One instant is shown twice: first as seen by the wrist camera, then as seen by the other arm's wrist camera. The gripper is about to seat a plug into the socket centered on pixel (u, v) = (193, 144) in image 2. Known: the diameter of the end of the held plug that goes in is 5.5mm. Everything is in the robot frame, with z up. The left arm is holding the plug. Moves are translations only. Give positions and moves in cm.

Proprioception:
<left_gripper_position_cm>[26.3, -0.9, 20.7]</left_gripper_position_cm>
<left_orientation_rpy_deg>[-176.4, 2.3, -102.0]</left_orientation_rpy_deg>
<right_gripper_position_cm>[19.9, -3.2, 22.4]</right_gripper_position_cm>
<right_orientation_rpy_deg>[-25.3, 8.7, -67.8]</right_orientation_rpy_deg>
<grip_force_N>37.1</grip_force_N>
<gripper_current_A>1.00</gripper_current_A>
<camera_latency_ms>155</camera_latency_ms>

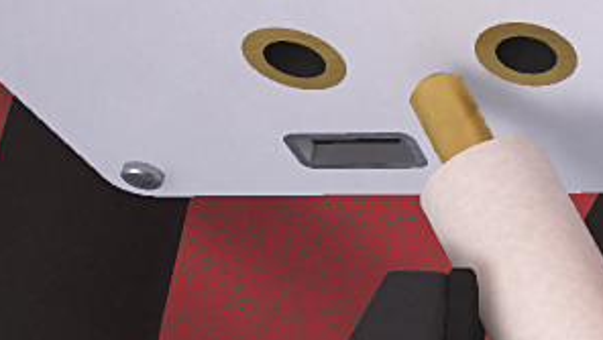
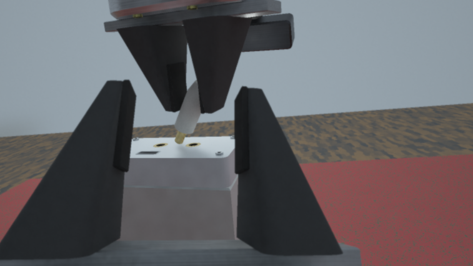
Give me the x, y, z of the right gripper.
[19.9, -3.2, 22.4]
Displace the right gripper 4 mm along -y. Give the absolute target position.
[19.9, -3.6, 22.4]
